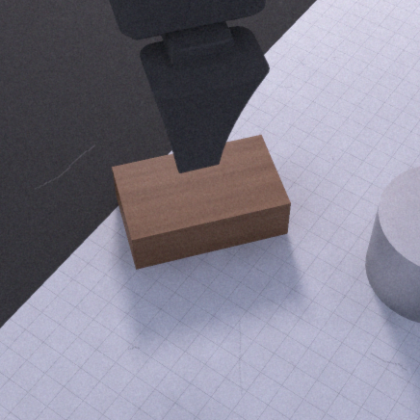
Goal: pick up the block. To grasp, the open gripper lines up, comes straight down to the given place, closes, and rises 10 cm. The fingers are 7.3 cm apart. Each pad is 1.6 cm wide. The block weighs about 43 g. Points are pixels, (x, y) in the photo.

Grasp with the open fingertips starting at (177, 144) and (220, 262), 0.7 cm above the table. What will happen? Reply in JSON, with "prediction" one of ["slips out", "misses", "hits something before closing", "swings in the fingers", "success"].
{"prediction": "success"}
